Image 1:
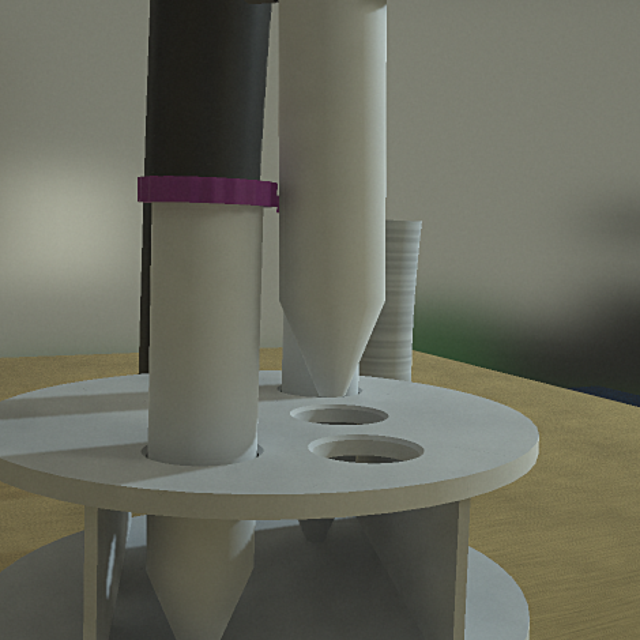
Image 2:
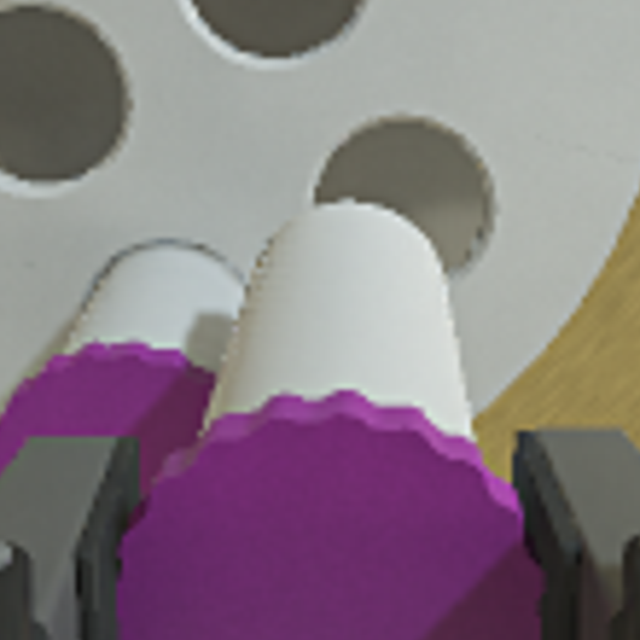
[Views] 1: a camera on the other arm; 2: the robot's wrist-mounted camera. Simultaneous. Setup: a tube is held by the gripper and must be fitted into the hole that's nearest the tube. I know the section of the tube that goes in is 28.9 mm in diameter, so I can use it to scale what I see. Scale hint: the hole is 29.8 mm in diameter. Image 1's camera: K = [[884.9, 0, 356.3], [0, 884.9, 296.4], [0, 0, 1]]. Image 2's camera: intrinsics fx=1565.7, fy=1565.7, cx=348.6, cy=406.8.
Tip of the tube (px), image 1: (332, 395)
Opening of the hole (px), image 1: (366, 448)
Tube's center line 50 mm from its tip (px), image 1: (332, 212)
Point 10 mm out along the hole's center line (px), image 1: (367, 412)
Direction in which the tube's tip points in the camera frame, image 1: [0.00, 1.00, 0.06]
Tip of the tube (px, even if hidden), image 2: (349, 259)
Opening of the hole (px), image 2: (400, 210)
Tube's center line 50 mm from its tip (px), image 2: (344, 347)
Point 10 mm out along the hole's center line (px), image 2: (403, 223)
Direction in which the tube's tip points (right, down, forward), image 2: [0.01, -0.32, 0.95]
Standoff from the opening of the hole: 14.9 mm
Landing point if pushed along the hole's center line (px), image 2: (347, 238)
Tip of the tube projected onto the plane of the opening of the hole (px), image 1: (330, 448)
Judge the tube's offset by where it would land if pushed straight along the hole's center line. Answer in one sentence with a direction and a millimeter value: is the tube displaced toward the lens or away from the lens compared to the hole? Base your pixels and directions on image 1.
It is displaced 1.9 mm toward the lens.
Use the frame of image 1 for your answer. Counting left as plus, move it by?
-9.9 mm
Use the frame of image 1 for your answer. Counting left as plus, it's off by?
9.9 mm
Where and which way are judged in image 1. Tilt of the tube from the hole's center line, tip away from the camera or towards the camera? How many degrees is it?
Towards, 1°
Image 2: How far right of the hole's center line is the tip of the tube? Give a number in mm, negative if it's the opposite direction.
-8.9
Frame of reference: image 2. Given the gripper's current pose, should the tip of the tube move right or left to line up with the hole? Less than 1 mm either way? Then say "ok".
Right
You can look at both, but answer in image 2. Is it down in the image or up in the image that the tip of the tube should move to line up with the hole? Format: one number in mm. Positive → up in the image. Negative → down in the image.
+4.7
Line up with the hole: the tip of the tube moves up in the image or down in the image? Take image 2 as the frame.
Up
